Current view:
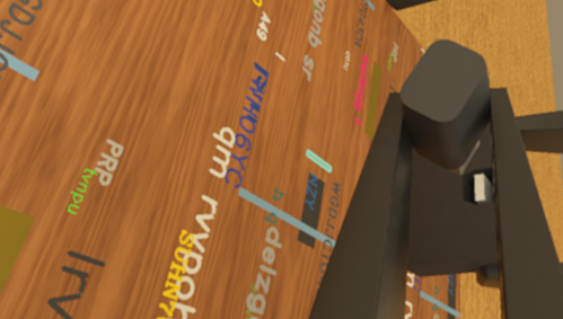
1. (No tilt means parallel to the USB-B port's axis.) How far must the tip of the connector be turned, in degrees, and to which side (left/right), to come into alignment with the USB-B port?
14 degrees, right

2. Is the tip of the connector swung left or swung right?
It's swung left.

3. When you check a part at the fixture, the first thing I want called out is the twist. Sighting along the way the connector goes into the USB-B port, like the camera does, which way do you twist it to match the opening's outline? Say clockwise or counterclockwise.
counterclockwise

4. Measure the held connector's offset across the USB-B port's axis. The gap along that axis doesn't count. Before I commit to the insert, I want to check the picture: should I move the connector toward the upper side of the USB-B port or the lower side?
Move it toward the lower side in the picture.
